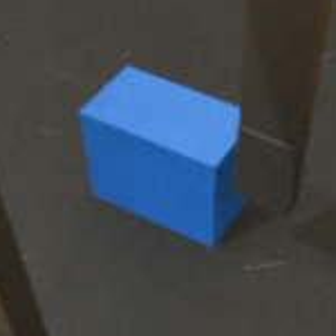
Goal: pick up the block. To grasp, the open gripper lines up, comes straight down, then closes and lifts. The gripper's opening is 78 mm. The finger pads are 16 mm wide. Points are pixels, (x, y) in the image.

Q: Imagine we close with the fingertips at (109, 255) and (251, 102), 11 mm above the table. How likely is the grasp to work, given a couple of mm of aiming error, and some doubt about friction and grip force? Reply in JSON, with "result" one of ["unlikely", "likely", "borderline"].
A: {"result": "likely"}
